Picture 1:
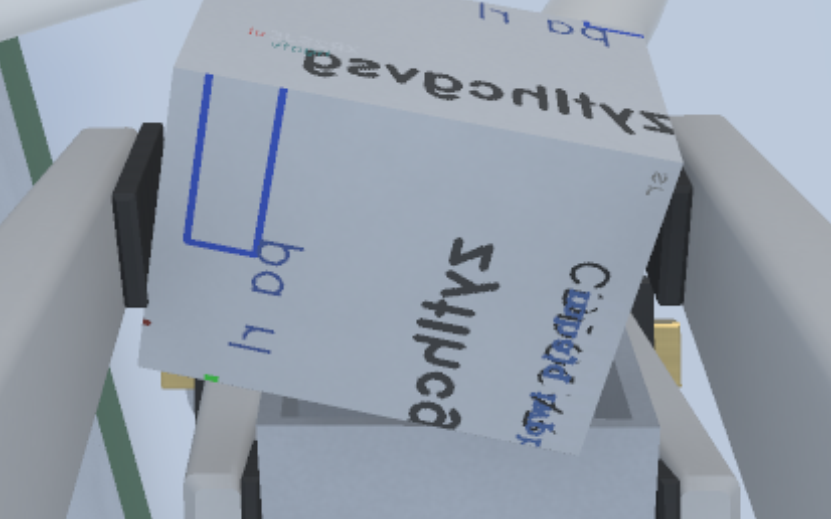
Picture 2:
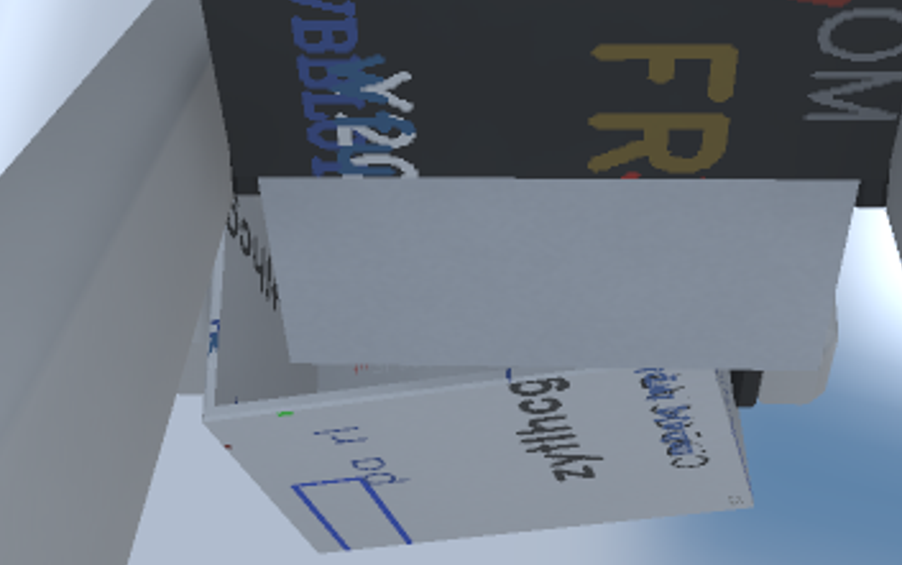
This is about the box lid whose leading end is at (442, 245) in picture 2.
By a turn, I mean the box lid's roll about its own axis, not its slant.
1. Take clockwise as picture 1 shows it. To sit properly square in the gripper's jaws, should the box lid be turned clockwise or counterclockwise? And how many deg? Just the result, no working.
Counterclockwise, 3°
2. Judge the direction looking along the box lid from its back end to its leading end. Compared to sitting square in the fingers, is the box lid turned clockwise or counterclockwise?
Clockwise
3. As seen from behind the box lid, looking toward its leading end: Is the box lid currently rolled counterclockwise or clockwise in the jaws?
Clockwise
